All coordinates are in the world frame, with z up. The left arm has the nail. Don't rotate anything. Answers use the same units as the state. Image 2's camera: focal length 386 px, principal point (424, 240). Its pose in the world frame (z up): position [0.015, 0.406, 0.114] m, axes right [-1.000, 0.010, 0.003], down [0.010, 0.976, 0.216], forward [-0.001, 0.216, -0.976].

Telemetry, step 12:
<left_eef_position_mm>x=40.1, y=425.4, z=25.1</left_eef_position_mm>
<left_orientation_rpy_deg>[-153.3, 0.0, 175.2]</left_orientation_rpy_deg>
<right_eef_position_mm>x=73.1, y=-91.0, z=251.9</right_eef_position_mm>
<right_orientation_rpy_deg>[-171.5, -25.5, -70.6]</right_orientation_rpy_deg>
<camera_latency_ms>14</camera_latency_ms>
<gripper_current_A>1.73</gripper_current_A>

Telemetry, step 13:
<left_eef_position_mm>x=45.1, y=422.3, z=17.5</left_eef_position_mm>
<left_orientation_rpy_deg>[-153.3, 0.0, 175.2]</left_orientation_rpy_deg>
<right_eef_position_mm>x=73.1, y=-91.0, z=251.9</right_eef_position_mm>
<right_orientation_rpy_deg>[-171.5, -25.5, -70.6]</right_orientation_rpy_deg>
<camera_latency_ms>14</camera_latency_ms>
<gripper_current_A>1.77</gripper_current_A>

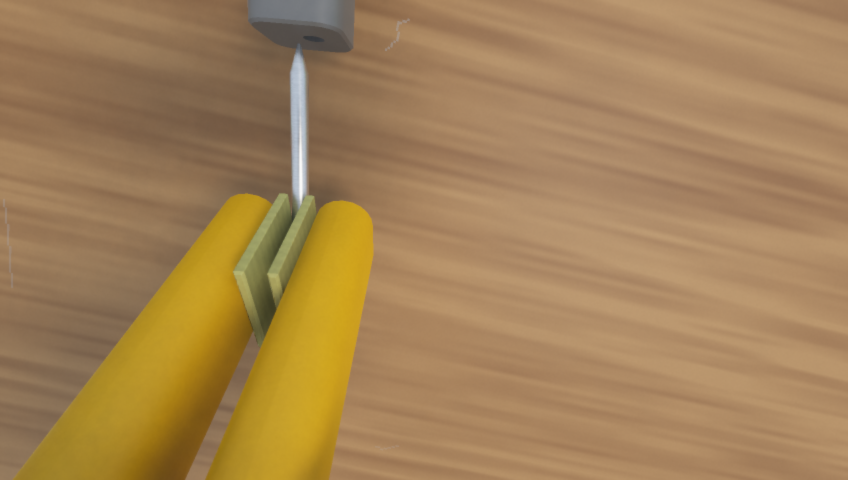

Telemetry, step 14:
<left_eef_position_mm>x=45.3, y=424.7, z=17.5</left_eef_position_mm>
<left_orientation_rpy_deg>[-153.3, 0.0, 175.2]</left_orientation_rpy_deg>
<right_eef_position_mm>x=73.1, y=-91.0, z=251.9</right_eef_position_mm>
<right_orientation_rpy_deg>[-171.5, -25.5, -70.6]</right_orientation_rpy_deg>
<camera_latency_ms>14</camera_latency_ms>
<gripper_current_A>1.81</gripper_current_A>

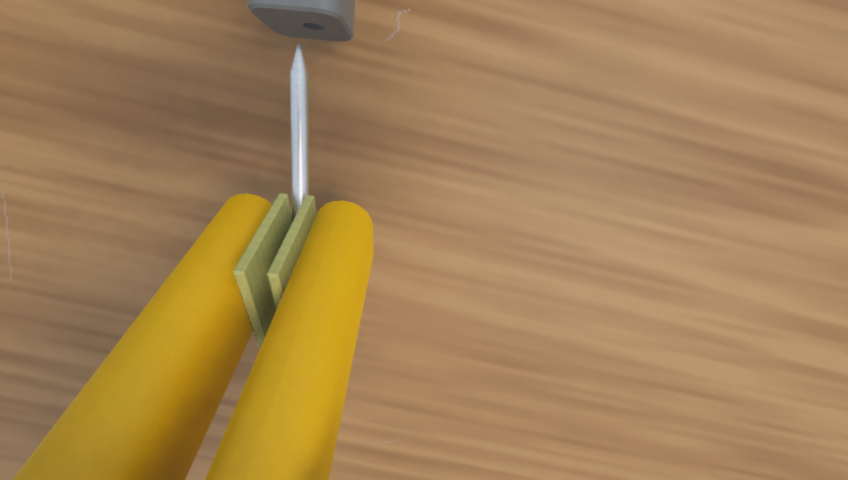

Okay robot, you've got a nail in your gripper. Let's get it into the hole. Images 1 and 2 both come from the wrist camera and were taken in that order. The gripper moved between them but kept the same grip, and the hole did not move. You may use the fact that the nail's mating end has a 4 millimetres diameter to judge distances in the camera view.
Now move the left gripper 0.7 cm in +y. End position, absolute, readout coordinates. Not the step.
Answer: x=45.3, y=431.7, z=17.5
